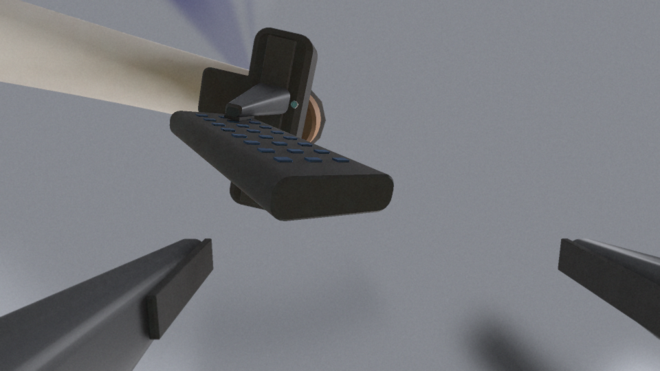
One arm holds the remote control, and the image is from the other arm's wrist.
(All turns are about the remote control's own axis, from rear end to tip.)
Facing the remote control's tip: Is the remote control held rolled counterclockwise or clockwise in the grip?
Counterclockwise
